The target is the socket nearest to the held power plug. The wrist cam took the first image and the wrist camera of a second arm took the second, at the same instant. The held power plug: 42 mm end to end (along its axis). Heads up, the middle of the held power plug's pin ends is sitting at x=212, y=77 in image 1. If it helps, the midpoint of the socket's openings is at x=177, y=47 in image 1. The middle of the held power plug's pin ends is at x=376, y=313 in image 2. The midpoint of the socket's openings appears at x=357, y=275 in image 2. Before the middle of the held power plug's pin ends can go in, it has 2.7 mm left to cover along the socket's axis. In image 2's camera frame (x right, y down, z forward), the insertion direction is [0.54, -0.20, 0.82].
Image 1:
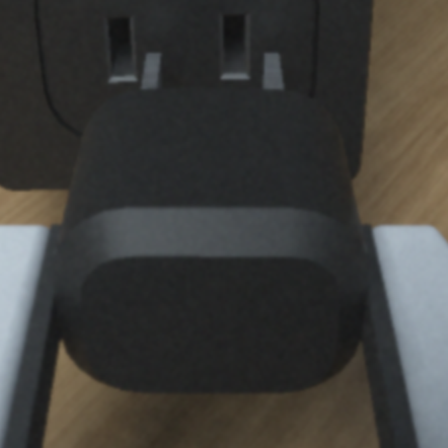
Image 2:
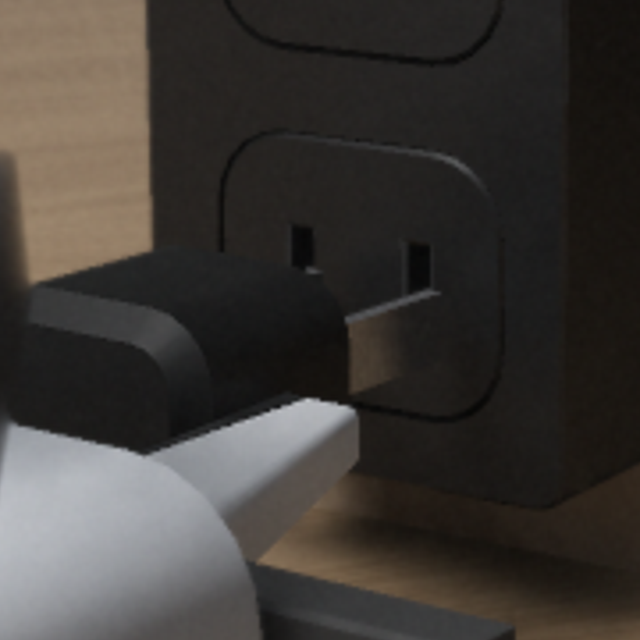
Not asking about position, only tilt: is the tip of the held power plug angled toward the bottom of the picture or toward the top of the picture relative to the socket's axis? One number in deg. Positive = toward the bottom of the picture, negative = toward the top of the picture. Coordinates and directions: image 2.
+1

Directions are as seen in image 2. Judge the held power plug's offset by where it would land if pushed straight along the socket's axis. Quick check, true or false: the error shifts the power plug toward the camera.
True

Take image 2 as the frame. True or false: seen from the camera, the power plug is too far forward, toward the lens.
True

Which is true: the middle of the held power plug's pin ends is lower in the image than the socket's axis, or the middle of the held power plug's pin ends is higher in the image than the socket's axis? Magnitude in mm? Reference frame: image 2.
3.8 mm lower

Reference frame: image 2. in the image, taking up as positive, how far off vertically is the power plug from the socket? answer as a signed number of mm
-3.8 mm
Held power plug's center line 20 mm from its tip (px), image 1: x=211, y=173
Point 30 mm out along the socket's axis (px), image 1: x=166, y=201
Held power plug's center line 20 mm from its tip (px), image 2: x=241, y=359
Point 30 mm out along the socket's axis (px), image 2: x=151, y=348
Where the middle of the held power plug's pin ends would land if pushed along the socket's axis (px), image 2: x=393, y=307
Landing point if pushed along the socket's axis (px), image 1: x=212, y=66

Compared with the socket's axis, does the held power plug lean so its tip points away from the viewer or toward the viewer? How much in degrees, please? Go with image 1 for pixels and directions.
1 deg away
